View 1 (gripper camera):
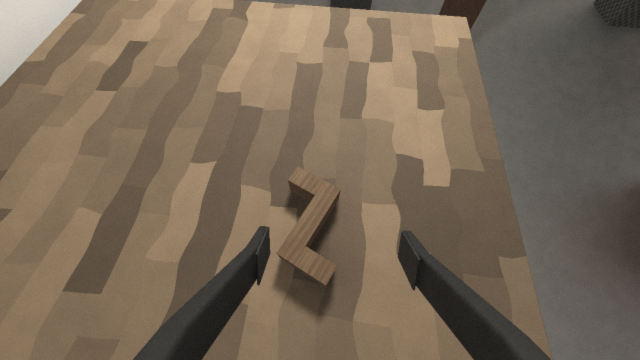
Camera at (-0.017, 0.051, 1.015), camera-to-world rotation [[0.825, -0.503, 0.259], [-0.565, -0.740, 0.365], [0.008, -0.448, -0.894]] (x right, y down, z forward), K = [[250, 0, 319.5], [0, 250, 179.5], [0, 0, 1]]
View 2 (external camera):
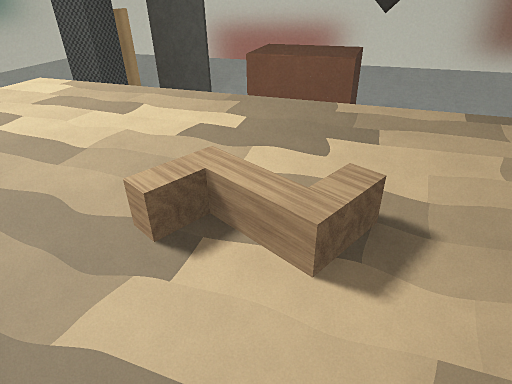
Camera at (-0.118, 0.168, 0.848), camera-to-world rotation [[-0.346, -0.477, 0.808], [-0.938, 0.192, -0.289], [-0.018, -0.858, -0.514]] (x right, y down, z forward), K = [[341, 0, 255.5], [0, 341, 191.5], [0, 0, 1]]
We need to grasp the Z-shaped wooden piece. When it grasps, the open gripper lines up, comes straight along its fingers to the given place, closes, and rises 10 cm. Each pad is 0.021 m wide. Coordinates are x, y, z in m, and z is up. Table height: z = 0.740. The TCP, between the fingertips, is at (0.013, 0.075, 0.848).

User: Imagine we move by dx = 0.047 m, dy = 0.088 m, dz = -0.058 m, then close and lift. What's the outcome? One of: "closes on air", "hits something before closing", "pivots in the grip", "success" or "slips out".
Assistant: closes on air
